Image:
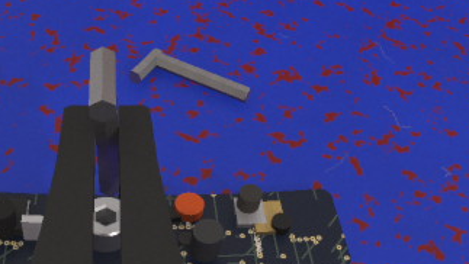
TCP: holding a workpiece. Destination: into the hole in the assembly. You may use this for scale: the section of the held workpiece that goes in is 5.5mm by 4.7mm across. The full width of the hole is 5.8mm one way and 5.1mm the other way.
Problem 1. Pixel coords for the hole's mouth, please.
(106, 215)
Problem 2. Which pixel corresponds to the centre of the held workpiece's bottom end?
(110, 188)
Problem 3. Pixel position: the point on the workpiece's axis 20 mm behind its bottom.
(106, 127)
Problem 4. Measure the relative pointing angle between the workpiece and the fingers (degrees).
90
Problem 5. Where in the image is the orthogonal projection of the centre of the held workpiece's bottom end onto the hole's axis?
(106, 186)
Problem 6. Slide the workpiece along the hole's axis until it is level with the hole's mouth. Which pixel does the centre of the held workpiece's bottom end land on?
(109, 216)
